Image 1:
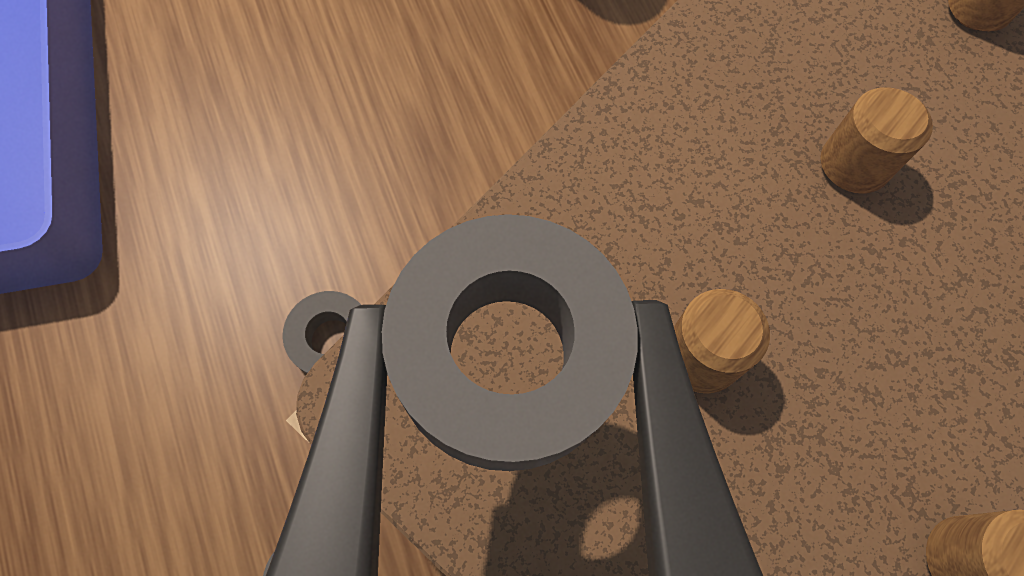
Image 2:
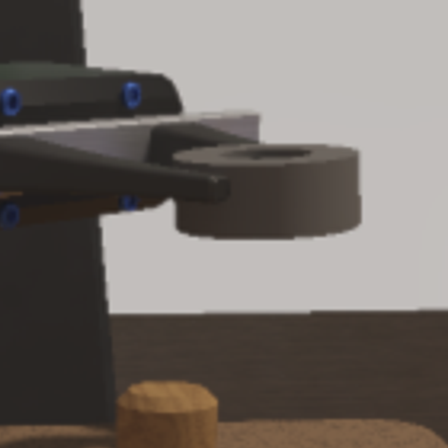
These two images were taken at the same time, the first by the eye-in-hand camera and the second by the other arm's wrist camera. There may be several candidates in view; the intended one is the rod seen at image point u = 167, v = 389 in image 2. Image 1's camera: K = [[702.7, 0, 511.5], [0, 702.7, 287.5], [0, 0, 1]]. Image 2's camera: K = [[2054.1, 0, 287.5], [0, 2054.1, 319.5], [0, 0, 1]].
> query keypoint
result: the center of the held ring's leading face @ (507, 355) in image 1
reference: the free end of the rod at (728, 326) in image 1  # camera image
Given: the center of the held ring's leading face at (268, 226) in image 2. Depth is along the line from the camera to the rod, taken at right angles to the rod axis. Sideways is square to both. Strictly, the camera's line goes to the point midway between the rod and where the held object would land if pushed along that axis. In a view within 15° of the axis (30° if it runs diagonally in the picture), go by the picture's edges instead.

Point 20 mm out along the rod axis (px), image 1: (765, 286)
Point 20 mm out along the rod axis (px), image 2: (169, 267)
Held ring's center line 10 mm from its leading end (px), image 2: (266, 171)
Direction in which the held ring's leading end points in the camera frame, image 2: [0.02, 0.98, 0.19]
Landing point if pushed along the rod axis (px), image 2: (265, 346)
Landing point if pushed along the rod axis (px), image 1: (508, 389)

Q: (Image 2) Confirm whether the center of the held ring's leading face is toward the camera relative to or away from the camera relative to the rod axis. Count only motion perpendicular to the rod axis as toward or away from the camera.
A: Away

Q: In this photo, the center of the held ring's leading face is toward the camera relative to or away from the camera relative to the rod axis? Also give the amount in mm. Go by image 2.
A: Away, 38.7 mm

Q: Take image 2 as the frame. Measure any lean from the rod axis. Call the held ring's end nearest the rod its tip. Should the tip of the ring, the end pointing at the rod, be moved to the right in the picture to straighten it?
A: No

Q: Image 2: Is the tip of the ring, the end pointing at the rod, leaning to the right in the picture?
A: Yes

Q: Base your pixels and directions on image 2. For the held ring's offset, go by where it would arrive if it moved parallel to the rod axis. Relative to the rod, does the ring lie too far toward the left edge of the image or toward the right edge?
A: It lies too far toward the right edge.

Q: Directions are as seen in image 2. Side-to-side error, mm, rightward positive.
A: 16.6 mm
